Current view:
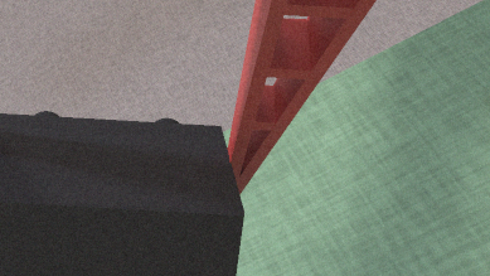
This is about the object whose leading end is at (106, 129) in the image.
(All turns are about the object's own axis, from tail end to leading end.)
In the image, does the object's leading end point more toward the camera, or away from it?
away

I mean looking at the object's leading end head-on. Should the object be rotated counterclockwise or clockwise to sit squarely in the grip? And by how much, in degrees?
clockwise, 1°
